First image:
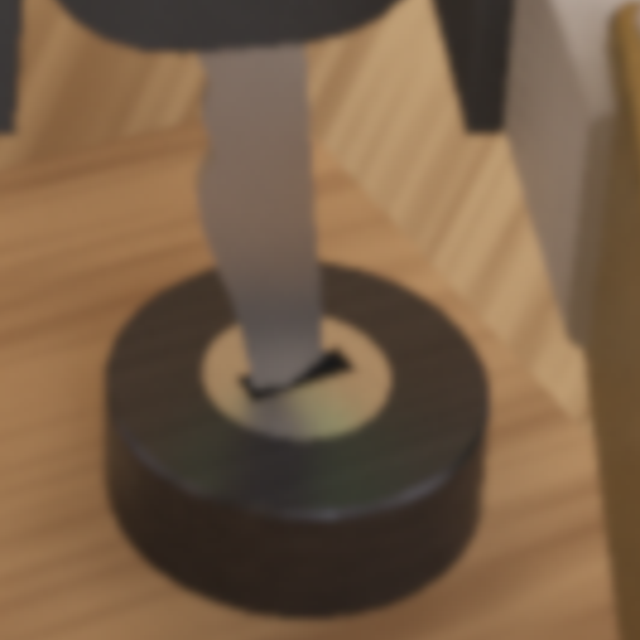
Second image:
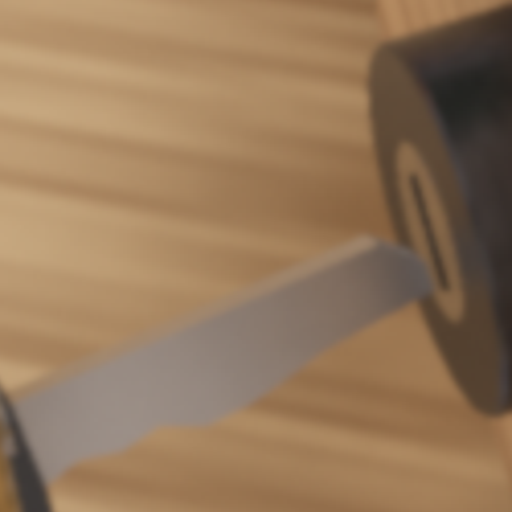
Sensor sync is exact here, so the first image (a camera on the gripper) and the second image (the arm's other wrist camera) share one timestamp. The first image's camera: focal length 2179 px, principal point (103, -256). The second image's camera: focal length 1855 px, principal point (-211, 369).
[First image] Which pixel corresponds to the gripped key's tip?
(268, 374)
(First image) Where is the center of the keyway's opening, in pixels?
(296, 374)
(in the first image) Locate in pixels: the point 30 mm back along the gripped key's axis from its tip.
(245, 73)
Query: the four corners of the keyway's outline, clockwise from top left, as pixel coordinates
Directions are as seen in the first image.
(234, 377), (339, 346), (358, 370), (252, 402)
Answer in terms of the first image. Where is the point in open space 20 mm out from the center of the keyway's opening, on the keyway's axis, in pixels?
(303, 160)
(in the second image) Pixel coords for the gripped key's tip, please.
(424, 271)
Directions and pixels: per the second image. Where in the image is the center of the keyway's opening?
(429, 231)
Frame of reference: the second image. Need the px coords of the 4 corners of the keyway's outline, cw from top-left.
(408, 175), (416, 172), (451, 289), (442, 289)
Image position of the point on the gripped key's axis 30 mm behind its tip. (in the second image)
(68, 425)
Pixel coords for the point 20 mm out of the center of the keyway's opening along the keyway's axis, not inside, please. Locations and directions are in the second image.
(178, 304)
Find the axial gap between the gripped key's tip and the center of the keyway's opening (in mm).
1.4 mm
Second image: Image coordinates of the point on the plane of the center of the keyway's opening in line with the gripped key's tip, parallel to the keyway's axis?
(441, 266)
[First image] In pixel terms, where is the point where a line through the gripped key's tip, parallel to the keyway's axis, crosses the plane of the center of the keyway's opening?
(268, 388)
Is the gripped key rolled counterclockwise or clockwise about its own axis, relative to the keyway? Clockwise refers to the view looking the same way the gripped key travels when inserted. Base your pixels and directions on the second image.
clockwise
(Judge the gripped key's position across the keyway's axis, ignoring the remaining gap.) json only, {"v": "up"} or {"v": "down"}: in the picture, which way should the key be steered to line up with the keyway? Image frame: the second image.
{"v": "up"}
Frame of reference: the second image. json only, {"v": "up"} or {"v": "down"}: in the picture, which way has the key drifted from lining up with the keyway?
{"v": "down"}
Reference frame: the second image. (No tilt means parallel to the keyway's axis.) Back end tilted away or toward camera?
toward
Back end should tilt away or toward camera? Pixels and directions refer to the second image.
away
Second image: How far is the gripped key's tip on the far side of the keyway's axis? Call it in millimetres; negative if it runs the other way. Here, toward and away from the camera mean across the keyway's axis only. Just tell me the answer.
-0.5
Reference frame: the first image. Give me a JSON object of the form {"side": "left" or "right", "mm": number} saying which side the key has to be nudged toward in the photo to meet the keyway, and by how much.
{"side": "right", "mm": 2.2}
